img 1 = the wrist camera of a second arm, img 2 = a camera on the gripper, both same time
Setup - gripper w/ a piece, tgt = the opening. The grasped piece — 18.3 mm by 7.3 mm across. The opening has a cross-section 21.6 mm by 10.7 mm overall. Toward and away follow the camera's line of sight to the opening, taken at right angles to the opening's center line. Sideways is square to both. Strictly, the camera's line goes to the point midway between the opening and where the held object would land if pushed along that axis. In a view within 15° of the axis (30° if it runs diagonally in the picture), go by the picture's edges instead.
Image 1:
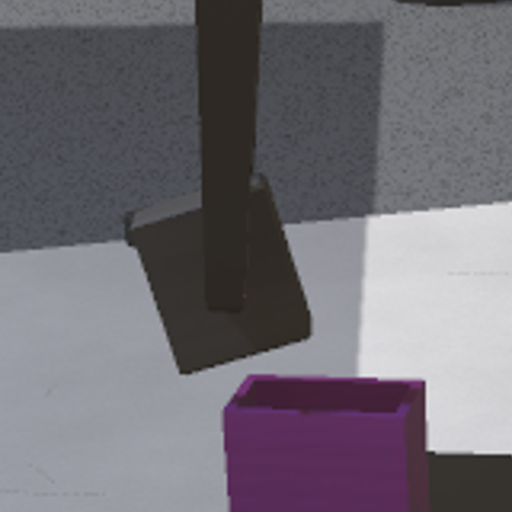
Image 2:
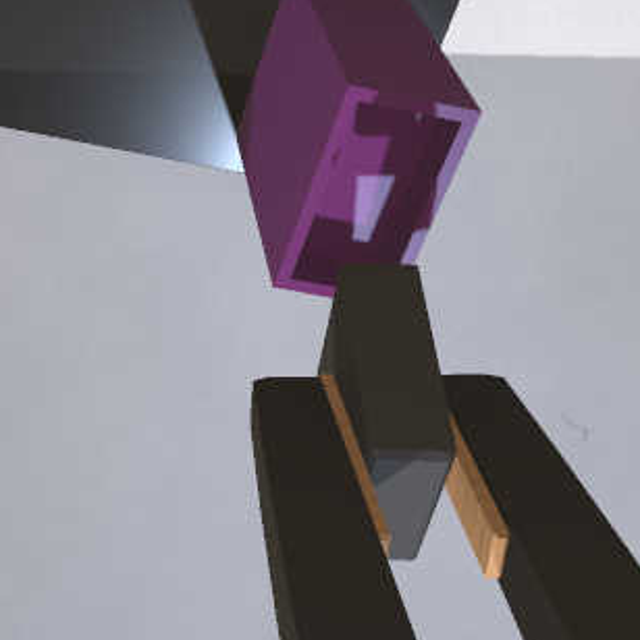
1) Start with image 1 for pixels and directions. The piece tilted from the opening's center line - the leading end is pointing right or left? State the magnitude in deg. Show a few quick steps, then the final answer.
Leading end at (247,350)
20 mm back along its center line: (201,211)
If it were straight, that would be at (237,206)
The difference has a component of 36.9 px left
At about 7.66 px/mm, that's 36.9 / 7.66 = 4.8 mm
Its tail end leans asin(4.8 / 20) = 14° that way, so its leading end points right
Answer: Right, 14°

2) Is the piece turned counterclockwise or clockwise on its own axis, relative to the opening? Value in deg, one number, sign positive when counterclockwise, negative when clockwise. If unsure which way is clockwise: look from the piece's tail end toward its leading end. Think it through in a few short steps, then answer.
Across its leading end, its midline runs from (187,368) to (308,332)
Matched to the opening, that would run from (190,363) to (306,337)
So it's rolled about 13° counterclockwise
Answer: +13

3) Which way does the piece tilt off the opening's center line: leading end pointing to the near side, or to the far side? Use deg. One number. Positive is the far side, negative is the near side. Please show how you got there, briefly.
If it were straight, the piece would be seen about 70° from end-on
It's seen about 74° from end-on
Its tail end leans 74 - 70 = 4° to the far side, so its leading end points to the near side
Answer: -4

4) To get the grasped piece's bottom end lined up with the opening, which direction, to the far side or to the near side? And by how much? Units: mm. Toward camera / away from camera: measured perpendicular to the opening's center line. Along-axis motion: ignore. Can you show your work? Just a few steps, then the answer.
Image 1: leading end at (247,350), opening at (323,395)
Image 2: leading end at (363,318), opening at (372,203)
Let g be the gap along the axis, d the offset away from image 1's camera, and s the offset to the right in image 1
s ≈ -9.7 mm
In image 1 it looks 6.6 mm out along the axis: 0.93 g + 0.37 d + 0.01 s = 6.6
In image 2 it looks -5.2 mm across the axis (right is positive): -0.92 d + 0.39 s = -5.2
Solving: g = 6.6 mm, d = 1.5 mm
Answer: Near side, 1.5 mm
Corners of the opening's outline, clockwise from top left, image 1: (255,378), (411,383), (395,413), (235,407)
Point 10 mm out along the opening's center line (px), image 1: (319,325)
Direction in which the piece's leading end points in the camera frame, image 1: [0.33, 0.90, 0.30]
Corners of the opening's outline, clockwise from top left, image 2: (358,101), (462,122), (385,296), (290,278)
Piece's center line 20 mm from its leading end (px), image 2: (391,493)
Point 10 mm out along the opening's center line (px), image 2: (395,258)
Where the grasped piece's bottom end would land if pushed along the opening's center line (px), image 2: (350,281)
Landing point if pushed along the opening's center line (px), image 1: (250,395)

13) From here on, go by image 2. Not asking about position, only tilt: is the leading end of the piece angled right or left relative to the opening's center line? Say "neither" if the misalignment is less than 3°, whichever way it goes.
Right

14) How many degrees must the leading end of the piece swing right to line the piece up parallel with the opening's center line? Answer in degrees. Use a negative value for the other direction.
-8
